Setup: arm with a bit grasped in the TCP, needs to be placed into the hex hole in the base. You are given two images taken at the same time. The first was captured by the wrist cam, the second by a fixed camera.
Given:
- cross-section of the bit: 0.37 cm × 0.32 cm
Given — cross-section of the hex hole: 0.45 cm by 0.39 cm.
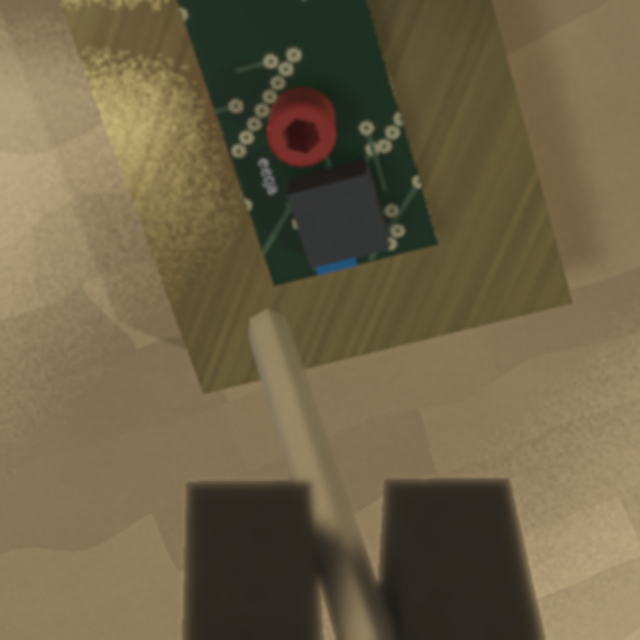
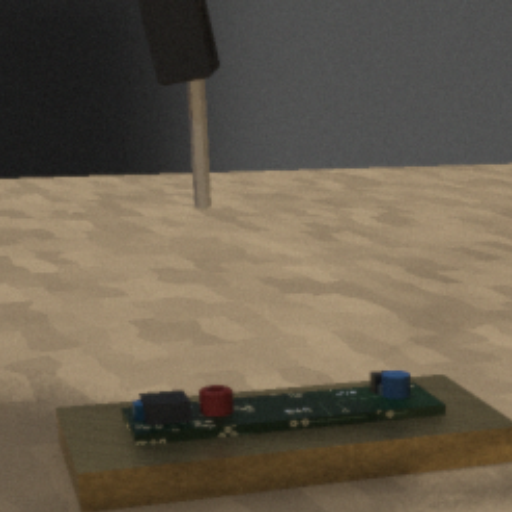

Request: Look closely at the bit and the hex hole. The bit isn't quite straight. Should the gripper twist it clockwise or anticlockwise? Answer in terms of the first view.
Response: anticlockwise
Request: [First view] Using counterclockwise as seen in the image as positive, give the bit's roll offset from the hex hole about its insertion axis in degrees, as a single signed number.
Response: -17
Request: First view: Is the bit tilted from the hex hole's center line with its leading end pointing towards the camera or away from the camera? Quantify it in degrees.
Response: 1° away
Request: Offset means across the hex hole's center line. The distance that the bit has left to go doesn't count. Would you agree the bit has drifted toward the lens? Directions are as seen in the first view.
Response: No
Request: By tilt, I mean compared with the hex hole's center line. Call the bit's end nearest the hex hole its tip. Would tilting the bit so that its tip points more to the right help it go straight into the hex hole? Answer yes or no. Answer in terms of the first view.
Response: yes
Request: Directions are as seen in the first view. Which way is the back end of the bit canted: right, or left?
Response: It's canted right.
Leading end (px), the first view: [267, 326]
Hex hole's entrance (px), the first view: [301, 136]
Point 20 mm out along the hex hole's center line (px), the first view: [299, 212]
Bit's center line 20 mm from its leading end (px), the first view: [308, 457]
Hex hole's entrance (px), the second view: [215, 389]
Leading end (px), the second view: [203, 207]
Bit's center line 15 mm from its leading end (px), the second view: [199, 138]
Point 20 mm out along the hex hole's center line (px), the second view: [211, 303]
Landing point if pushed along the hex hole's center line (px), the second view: [212, 386]
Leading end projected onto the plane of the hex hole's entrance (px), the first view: [278, 144]
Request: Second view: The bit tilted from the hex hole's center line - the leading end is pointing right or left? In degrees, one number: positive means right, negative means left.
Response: 0
